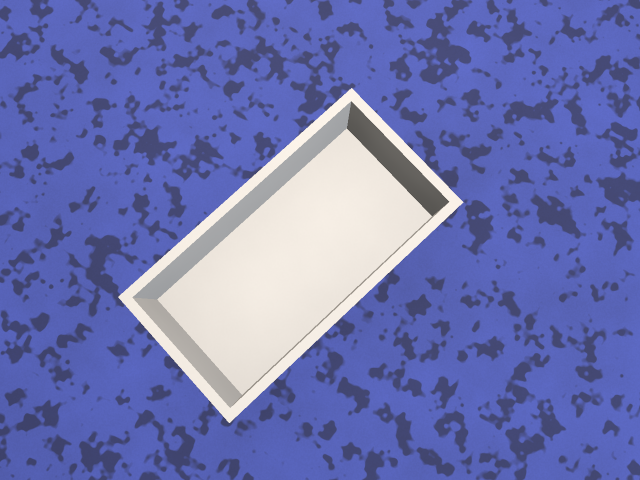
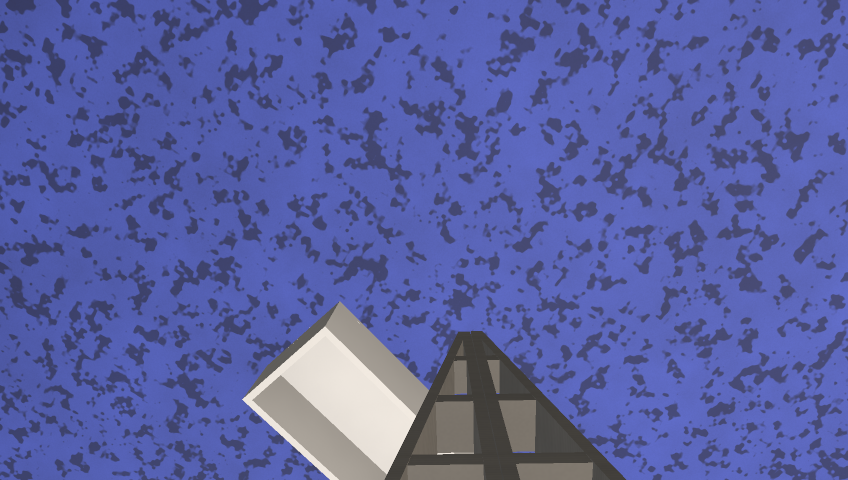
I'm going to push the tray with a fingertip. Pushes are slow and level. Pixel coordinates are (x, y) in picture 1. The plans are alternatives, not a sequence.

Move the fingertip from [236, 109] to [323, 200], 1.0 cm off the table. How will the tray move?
It slides, and turns clockwise by about 25° (seen from above).

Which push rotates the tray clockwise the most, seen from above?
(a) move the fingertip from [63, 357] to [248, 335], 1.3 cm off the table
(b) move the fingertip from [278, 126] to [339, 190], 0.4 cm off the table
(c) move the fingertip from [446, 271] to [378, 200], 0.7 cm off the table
(b)

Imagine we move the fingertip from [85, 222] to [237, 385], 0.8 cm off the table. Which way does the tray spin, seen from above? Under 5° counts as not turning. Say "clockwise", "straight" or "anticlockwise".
anticlockwise

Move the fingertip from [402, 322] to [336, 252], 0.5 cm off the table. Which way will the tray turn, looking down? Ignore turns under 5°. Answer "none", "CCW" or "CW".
CCW

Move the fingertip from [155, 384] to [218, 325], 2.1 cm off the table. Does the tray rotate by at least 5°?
No

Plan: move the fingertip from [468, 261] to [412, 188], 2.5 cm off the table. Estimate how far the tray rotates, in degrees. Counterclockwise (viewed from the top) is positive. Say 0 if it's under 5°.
17
